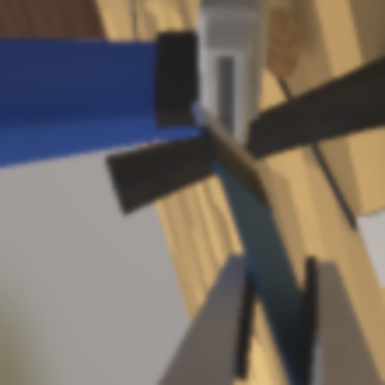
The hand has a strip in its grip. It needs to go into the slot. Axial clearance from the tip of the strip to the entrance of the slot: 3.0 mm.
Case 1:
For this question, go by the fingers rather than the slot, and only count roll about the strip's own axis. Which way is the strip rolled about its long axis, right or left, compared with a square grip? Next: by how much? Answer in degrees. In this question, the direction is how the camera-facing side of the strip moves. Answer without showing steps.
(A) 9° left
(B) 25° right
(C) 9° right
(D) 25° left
D
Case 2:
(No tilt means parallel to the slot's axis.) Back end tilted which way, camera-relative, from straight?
Toward the camera.
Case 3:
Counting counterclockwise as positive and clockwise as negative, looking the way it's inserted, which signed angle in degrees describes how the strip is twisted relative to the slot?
25°
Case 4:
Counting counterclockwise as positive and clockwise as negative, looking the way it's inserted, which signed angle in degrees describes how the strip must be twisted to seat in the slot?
-25°
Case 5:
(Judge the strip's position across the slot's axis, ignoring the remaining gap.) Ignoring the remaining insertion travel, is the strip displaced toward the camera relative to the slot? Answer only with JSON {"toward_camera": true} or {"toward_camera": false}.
{"toward_camera": false}
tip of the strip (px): [224, 132]
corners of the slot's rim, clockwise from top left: [217, 56], [233, 58], [233, 138], [219, 137]
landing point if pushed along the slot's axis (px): [226, 115]
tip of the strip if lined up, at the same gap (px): [223, 117]
